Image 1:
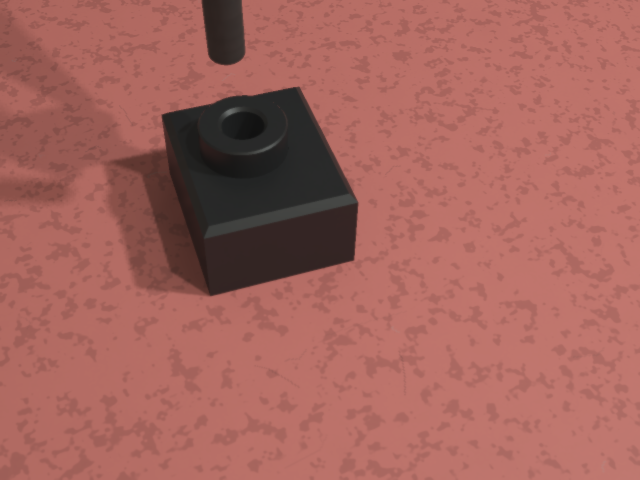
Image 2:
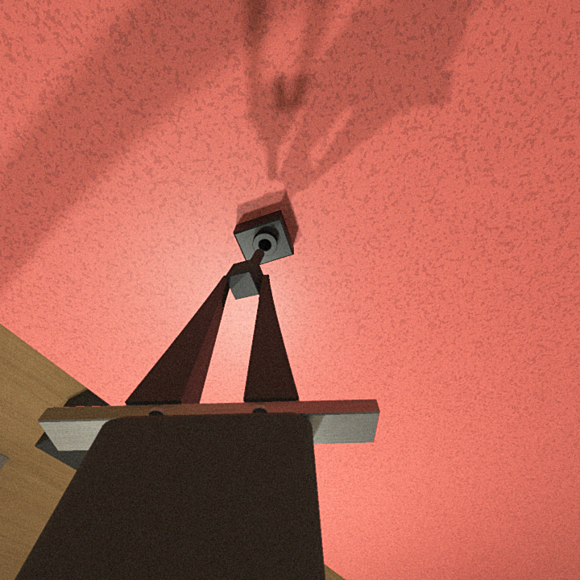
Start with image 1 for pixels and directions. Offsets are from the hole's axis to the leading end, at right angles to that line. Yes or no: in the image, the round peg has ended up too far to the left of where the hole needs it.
Yes
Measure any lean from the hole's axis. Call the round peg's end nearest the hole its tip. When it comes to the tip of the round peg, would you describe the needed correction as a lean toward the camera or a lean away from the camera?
Toward
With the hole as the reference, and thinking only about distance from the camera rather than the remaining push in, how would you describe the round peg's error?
Closer to the camera than the target
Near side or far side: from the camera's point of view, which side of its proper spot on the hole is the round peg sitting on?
Near side
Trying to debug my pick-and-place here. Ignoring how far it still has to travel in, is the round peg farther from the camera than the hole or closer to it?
Closer
